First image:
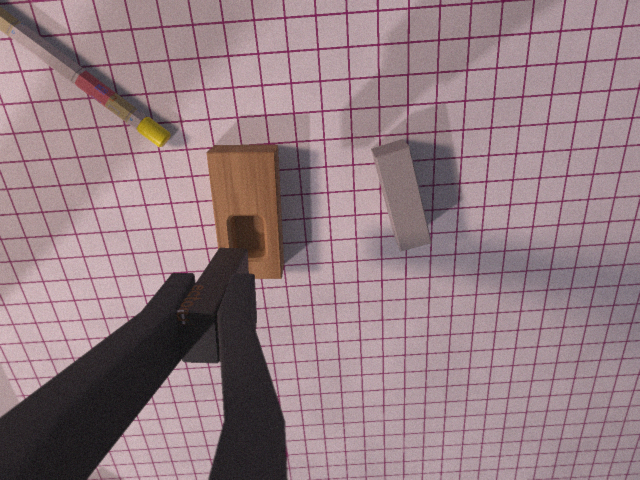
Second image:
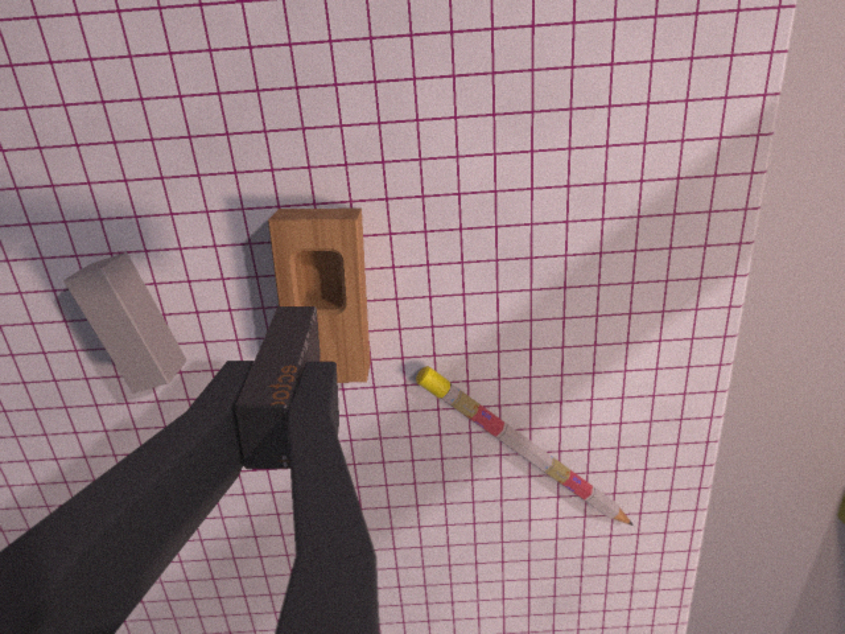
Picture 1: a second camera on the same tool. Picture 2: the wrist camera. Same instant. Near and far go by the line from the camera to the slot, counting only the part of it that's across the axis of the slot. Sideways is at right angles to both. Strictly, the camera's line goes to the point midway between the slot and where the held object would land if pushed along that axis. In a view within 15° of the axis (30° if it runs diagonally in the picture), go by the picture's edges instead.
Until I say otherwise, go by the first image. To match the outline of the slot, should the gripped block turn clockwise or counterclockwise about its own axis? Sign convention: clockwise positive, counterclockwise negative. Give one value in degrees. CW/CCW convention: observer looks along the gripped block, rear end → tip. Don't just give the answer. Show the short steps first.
Across its tip, its midline runs from (221, 268) to (247, 269)
Matched to the slot, that would run from (221, 268) to (247, 268)
So it's rolled about 2° clockwise
=> -2
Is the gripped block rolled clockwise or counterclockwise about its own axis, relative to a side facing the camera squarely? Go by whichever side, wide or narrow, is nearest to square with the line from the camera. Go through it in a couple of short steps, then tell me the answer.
Across its tip, its midline runs from (221, 268) to (247, 269)
Square to the camera, that would run from (222, 262) to (246, 274)
So it's rolled about 28° counterclockwise
=> Counterclockwise
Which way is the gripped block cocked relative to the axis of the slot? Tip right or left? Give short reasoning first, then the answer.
Tip at (234, 268)
50 mm back along its center line: (199, 335)
If it were straight, that would be at (206, 342)
The difference has a component of 8.7 px left
At about 3.13 px/mm, that's 8.7 / 3.13 = 2.8 mm
Its rear end leans asin(2.8 / 50) = 3° that way, so its tip points right
=> Right
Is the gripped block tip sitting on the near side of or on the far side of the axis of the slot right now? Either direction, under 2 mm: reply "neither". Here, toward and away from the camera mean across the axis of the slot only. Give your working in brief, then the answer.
The first image: tip at (234, 268), slot at (247, 238)
The second image: tip at (299, 333), slot at (318, 282)
Let g be the gap along the axis, d the offset away from the first image's camera, and s the offset to the right in the first image
s ≈ -0.9 mm
In the first image it looks 14.2 mm out along the axis: 0.44 g + 0.9 d = 14.2
In the second image it looks 17.5 mm out along the axis: 0.4 g - 0.91 d + 0.07 s = 17.5
Solving: g = 37.8 mm, d = -2.7 mm
=> Near side
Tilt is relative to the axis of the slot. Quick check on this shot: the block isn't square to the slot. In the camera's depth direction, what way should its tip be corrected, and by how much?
Toward the camera, 2°
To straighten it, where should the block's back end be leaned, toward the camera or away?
It should be leaned away from the camera.
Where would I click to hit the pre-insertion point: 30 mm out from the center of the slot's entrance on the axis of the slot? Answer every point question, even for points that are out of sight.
(237, 265)
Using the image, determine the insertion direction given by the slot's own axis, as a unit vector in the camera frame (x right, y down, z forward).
[-0.01, -0.41, 0.91]
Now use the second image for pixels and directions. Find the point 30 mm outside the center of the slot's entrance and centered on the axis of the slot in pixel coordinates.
(303, 315)
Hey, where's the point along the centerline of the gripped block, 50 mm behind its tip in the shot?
(266, 434)
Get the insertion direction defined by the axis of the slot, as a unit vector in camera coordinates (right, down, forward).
[-0.01, -0.41, 0.91]
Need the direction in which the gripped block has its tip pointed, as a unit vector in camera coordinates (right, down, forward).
[-0.05, -0.46, 0.89]
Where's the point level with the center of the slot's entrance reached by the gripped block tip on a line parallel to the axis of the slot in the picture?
(318, 289)
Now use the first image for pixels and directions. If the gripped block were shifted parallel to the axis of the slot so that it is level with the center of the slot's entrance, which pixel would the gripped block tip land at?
(247, 233)
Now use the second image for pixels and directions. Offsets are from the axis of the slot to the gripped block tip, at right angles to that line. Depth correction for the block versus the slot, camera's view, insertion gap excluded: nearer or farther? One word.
nearer
